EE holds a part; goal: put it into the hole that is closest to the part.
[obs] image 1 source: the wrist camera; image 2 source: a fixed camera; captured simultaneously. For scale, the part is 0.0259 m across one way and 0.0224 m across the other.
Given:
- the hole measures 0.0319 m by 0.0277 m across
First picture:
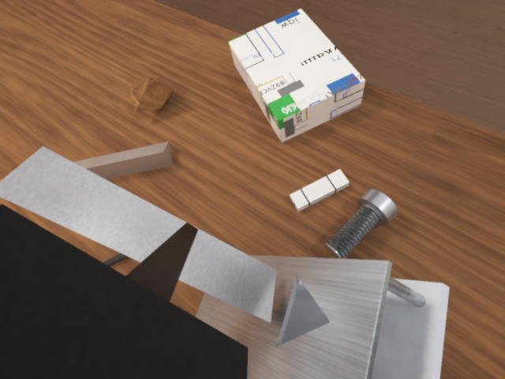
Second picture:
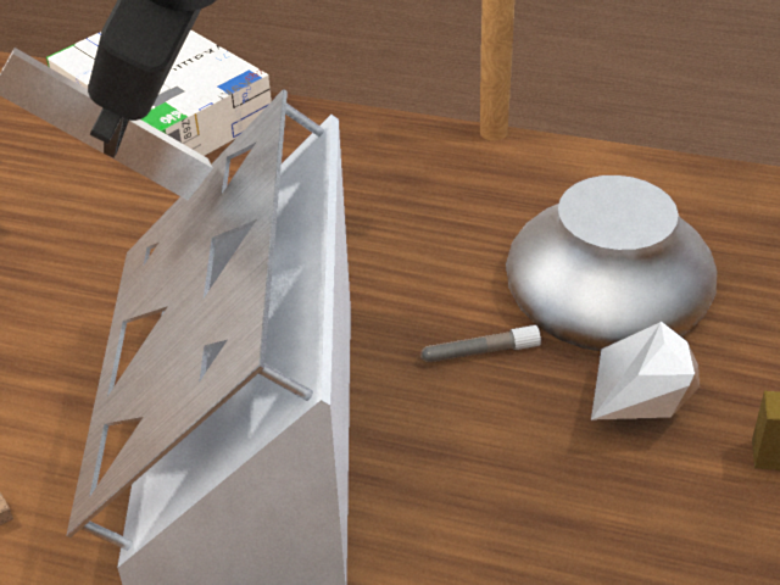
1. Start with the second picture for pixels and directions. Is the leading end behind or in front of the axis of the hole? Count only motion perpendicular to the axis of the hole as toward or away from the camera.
Behind
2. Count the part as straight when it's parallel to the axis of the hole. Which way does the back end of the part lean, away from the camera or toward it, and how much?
Away from the camera, 5.9 degrees.
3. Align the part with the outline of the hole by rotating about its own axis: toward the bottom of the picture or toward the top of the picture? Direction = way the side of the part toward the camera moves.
Up
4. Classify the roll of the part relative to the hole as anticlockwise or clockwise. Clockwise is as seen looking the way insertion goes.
Clockwise
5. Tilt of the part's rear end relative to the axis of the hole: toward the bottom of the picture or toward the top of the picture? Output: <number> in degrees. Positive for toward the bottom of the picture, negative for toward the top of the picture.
2.9
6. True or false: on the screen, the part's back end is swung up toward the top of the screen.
False
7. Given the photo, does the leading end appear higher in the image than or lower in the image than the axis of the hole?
Lower
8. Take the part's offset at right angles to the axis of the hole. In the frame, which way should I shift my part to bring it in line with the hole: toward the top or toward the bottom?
top
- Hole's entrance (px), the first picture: [299, 313]
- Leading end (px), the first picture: [264, 300]
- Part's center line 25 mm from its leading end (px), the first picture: [217, 277]
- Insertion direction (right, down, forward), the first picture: [0.79, 0.47, 0.39]
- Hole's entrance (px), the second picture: [234, 164]
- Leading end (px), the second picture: [202, 175]
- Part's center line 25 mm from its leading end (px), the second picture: [159, 151]
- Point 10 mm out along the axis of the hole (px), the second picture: [218, 153]
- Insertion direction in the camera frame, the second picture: [0.75, 0.48, 0.45]
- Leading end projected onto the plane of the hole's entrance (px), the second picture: [215, 183]
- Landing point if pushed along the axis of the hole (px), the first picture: [277, 306]
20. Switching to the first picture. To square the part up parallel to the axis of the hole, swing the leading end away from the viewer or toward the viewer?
Away
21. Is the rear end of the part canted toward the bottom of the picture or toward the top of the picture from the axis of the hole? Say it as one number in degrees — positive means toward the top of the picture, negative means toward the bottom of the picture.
3.0
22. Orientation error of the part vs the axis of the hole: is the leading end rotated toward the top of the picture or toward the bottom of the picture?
Down
